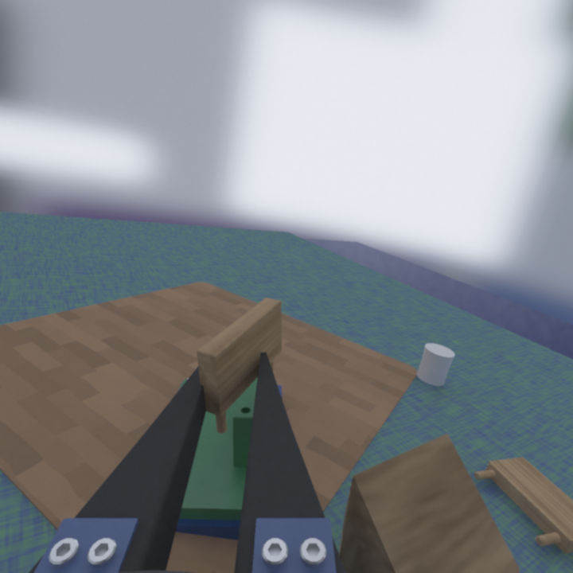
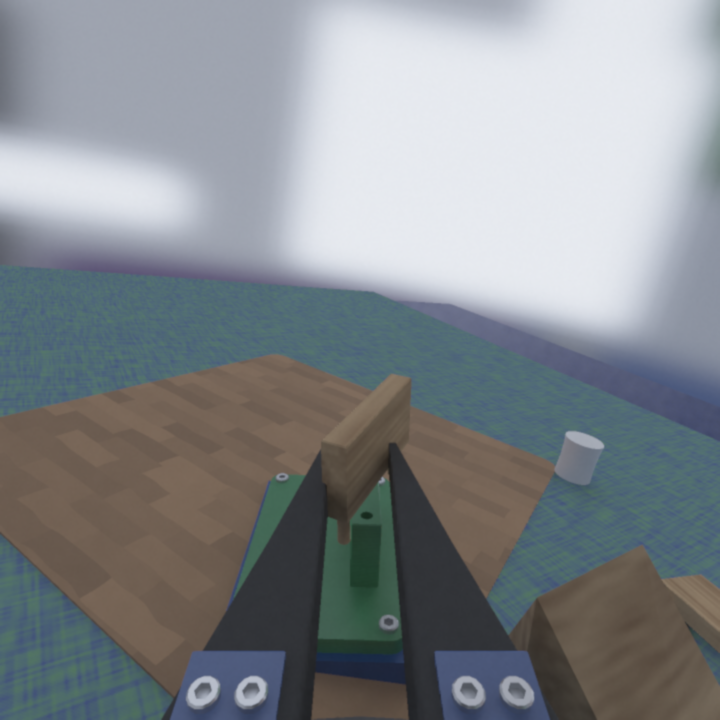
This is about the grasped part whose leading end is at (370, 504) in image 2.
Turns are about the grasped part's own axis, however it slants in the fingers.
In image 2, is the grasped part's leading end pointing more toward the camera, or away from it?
away

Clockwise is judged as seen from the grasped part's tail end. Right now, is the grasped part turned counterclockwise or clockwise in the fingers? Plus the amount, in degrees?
clockwise, 27 deg

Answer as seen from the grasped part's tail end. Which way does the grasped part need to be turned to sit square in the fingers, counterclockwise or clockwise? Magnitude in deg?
counterclockwise, 27 deg

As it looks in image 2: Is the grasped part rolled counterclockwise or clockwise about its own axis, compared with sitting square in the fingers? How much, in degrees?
clockwise, 27 deg
